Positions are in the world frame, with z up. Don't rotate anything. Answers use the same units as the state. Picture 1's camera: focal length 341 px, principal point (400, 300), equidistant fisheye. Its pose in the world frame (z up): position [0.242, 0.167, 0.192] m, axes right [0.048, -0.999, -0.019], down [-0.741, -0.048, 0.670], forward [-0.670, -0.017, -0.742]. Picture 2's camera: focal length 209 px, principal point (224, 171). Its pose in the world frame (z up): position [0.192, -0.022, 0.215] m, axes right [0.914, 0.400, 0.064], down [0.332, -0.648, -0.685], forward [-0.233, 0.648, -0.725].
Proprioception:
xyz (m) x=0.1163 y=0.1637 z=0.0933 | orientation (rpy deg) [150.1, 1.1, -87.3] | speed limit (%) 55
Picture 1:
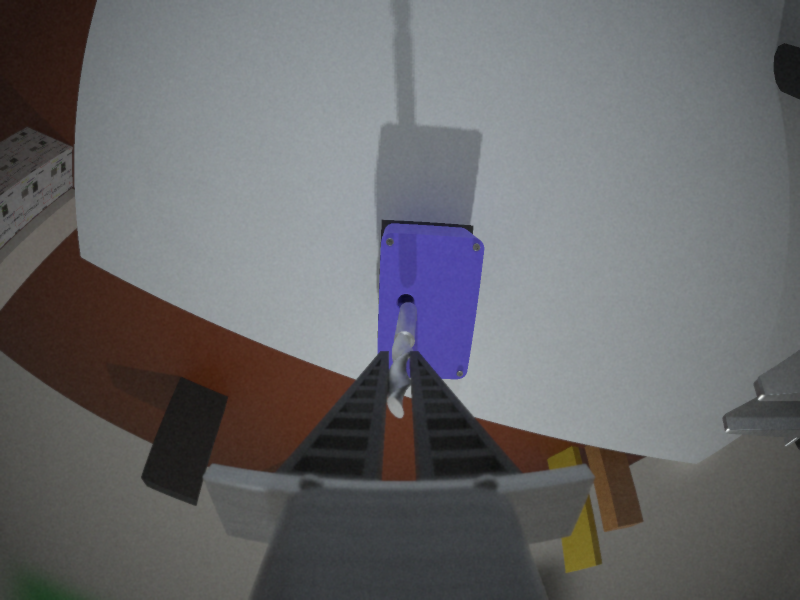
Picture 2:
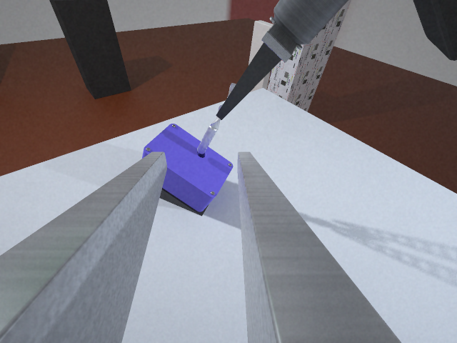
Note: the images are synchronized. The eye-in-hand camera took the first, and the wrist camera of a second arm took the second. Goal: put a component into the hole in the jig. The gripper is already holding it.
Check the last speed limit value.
55%
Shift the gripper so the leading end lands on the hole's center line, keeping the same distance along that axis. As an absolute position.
x=0.1190 y=0.1654 z=0.0922
